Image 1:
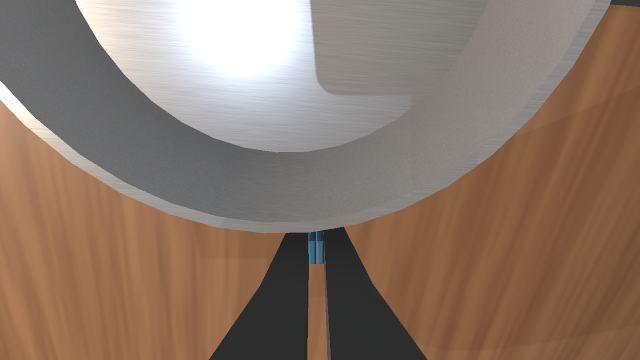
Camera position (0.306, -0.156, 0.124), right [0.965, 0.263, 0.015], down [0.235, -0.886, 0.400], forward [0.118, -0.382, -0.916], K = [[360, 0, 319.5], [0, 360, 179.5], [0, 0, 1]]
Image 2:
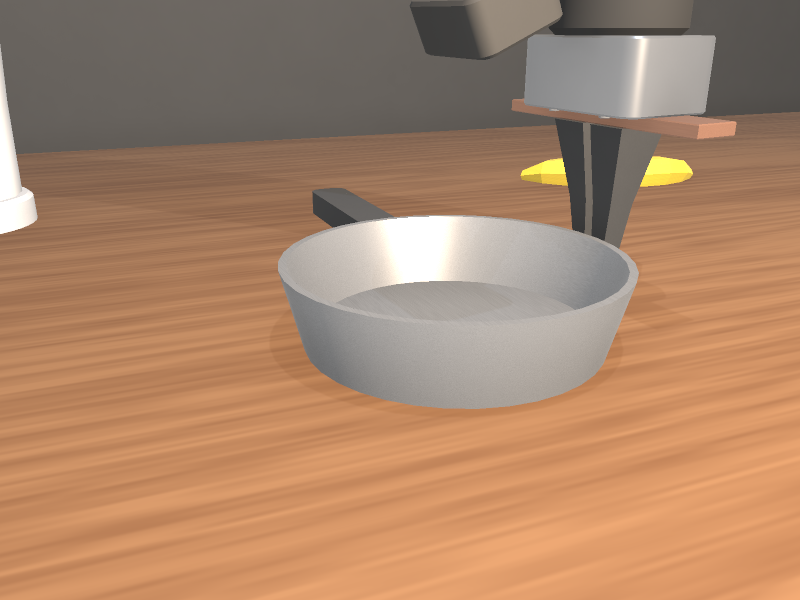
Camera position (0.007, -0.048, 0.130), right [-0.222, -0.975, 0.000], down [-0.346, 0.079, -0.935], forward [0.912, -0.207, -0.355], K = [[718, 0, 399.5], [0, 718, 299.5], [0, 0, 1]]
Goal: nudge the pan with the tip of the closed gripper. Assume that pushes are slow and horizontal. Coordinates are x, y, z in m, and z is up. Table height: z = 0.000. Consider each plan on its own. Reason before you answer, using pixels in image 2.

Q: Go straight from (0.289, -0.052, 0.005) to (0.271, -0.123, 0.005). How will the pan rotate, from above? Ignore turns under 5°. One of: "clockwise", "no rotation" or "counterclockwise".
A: Center of mass: (446, 305)
Path: (259, 344) to (434, 346)
Looking along the push, its line passes 0.030 m right of the center of mass.
Pushing on the right turns it counterclockwise.
Answer: counterclockwise

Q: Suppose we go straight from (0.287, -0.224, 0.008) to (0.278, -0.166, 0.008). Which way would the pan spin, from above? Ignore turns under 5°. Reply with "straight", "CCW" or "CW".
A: Center of mass: (446, 305)
Path: (633, 306) to (524, 324)
Looking along the push, its line passes 0.025 m left of the center of mass.
Pushing on the left turns it clockwise.
Answer: CW

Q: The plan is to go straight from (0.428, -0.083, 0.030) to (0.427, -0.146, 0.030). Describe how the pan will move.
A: Center of mass: (446, 305)
Path: (300, 207) to (403, 203)
Looking along the push, its line passes 0.128 m left of the center of mass.
Pushing on the left turns it clockwise.
Answer: It slides, and turns clockwise by about 20° (seen from above).

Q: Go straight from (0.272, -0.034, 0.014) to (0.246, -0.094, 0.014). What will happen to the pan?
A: Center of mass: (446, 305)
Path: (213, 347) to (378, 360)
Looking along the push, its line passes 0.066 m right of the center of mass.
Pushing on the right turns it counterclockwise.
Answer: It slides, and turns counterclockwise by about 20° (seen from above).

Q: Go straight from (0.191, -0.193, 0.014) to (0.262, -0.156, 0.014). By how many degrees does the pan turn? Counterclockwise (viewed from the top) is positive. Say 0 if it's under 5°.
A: Center of mass: (446, 305)
Path: (703, 399) to (516, 327)
The line of the push goes through the center of mass.
That leaves almost no lever to turn it.
Answer: 0

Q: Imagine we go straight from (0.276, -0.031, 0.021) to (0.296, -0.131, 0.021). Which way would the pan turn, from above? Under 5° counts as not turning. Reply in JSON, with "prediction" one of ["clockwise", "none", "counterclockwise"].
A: Center of mass: (446, 305)
Path: (203, 326) to (436, 289)
Looking along the push, its line passes 0.002 m right of the center of mass.
That leaves almost no lever to turn it.
Answer: {"prediction": "none"}
